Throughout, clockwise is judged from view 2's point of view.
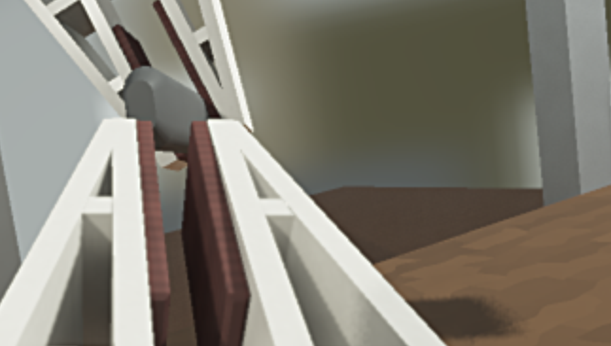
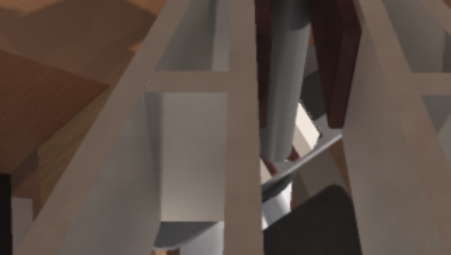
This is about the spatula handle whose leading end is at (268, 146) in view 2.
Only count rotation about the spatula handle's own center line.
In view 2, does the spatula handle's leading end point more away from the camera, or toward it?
away
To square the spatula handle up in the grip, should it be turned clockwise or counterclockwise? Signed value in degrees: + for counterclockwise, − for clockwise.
-20
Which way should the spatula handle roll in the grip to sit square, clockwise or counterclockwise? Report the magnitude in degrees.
clockwise, 20°
